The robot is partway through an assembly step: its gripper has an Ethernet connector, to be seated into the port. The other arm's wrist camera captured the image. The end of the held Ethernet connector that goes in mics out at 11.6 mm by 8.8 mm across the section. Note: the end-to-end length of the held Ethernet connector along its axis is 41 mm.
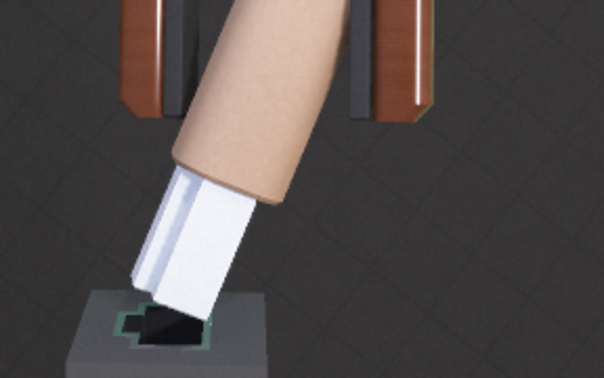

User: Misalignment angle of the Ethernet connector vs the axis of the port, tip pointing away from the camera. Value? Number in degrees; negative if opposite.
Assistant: -8
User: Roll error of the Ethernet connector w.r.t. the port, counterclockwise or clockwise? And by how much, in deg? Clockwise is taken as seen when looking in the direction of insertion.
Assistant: Counterclockwise, 7°
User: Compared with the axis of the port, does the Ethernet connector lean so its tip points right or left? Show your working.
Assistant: Tip at (174, 298)
30 mm back along its center line: (273, 62)
If it were straight, that would be at (178, 46)
The difference has a component of 96.6 px right
At about 8.62 px/mm, that's 96.6 / 8.62 = 11.2 mm
Its tail end leans asin(11.2 / 30) = 22° that way, so its tip points left
Answer: Left
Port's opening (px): (172, 325)
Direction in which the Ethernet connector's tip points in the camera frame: [-0.39, 0.92, -0.02]
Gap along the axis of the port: 3.3 mm
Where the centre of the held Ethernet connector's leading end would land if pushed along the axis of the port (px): (174, 325)
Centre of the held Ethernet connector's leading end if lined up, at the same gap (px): (173, 298)
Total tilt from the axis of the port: 23°
